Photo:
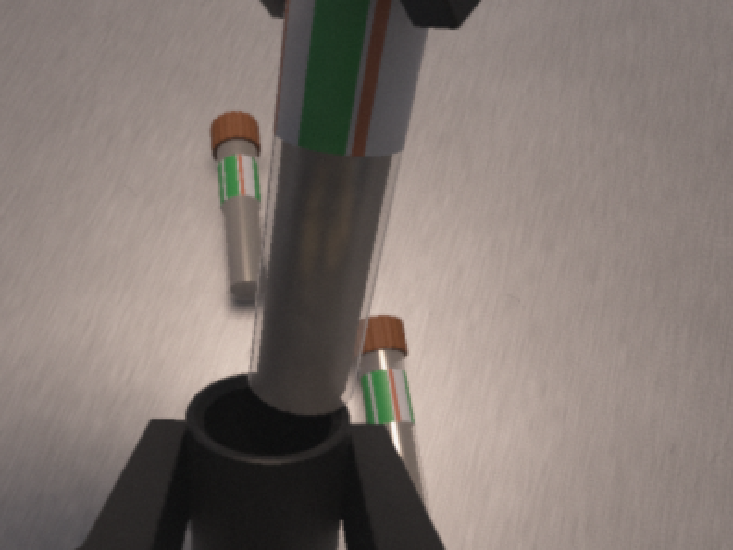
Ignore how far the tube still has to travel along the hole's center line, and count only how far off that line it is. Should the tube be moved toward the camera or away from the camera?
toward the camera
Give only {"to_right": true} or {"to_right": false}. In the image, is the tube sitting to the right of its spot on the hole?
{"to_right": true}
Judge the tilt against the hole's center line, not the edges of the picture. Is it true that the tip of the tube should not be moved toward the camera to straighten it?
No
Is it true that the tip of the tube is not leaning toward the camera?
Yes
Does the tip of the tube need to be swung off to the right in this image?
Yes.
